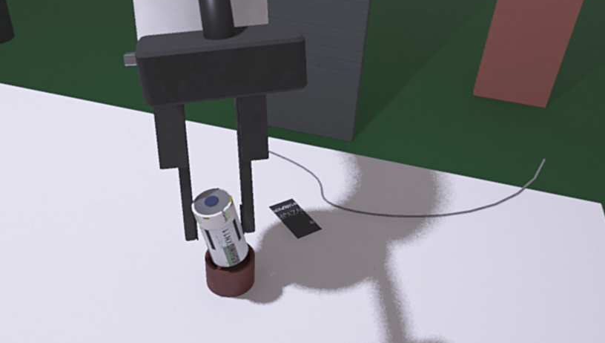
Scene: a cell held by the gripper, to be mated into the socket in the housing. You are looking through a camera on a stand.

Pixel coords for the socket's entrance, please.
[229, 255]
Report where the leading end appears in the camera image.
[229, 251]
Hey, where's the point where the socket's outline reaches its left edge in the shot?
[209, 256]
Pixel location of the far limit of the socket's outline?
[229, 241]
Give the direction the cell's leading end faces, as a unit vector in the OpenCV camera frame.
[0.12, 0.74, 0.66]
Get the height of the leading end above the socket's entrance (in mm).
2.8 mm
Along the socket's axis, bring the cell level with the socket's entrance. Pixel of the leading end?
[229, 254]
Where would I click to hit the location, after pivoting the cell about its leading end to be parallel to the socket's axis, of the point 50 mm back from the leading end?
[228, 195]
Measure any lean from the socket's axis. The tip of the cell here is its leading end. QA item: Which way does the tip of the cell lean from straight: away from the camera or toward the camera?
The tip leans 5.2° away from the camera.
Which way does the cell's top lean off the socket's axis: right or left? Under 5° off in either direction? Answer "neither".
Left
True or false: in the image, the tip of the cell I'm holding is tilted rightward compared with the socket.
True
